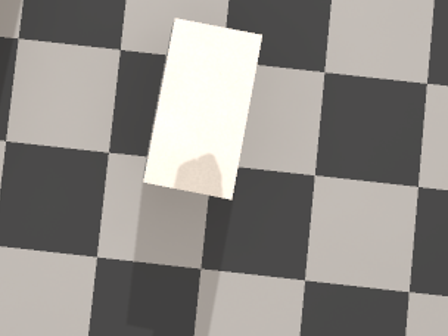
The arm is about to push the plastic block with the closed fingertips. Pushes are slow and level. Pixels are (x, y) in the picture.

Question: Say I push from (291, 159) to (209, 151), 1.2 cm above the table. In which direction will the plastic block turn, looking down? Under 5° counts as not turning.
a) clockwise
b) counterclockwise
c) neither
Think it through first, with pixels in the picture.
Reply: In the picture, it goes mostly left.
The center of mass is at (199, 107).
The push's line passes below the center of mass.
Pushing left, below the center of mass, turns it clockwise.
Answer: a
